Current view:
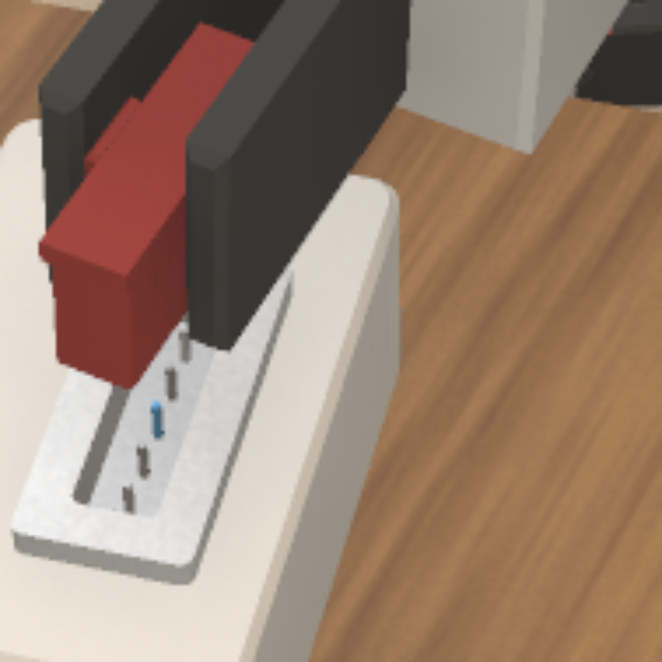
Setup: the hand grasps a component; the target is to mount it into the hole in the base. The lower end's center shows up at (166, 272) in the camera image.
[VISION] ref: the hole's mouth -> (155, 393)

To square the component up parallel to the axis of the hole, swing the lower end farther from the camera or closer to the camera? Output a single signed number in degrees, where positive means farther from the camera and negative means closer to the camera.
1
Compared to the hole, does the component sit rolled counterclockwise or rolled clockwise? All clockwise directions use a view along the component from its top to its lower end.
Clockwise
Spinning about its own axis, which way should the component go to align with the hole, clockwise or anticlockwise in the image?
It should go anticlockwise.
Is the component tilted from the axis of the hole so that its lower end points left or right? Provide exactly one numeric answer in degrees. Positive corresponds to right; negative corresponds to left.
-2
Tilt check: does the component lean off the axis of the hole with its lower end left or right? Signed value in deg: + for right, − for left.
-2
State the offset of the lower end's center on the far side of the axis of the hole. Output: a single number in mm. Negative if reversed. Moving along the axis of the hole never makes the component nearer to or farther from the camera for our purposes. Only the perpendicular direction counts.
-4.1
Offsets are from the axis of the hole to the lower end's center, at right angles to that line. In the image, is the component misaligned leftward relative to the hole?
No
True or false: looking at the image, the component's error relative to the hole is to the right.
True
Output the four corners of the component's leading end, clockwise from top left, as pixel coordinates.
(199, 157), (274, 186), (131, 394), (53, 363)
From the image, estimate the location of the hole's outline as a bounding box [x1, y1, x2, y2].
[69, 274, 237, 519]
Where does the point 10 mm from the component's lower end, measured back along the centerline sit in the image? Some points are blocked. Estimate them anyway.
(165, 184)
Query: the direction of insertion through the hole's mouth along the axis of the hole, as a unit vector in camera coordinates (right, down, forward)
[0.00, 0.63, 0.78]
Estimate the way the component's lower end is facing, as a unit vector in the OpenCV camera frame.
[-0.04, 0.65, 0.76]
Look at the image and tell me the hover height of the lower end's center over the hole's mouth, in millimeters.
20.2
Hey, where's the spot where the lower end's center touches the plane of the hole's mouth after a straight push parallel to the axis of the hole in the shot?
(178, 431)
